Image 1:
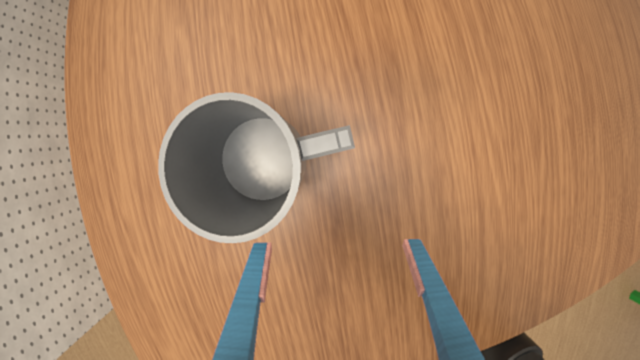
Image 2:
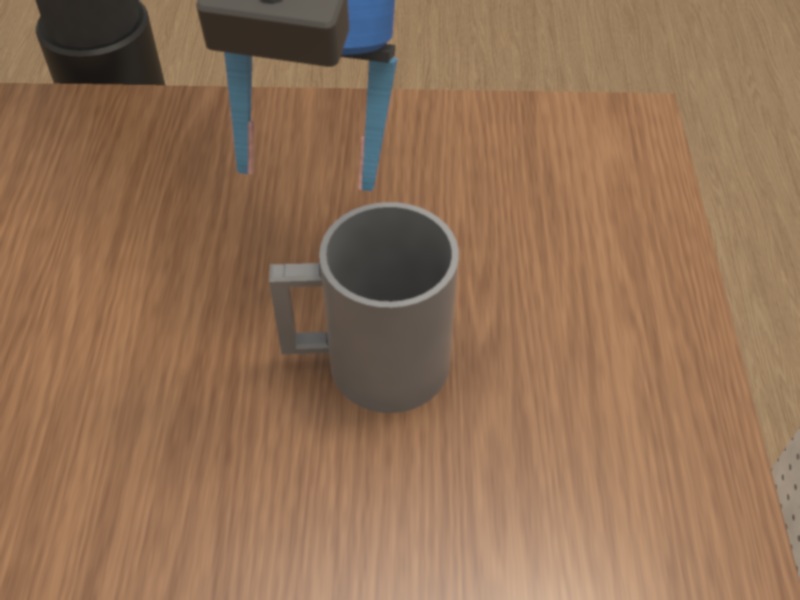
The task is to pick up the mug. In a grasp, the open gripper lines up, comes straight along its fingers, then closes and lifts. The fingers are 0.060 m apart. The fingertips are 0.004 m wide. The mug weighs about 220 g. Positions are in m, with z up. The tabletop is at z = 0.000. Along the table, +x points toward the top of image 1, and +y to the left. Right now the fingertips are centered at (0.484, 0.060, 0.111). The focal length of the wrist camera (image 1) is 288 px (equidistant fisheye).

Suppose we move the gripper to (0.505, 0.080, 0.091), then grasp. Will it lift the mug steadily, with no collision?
Yes

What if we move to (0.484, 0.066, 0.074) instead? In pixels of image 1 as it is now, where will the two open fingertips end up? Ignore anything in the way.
(270, 223) and (374, 222)

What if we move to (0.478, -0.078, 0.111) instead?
(528, 243) and (586, 232)
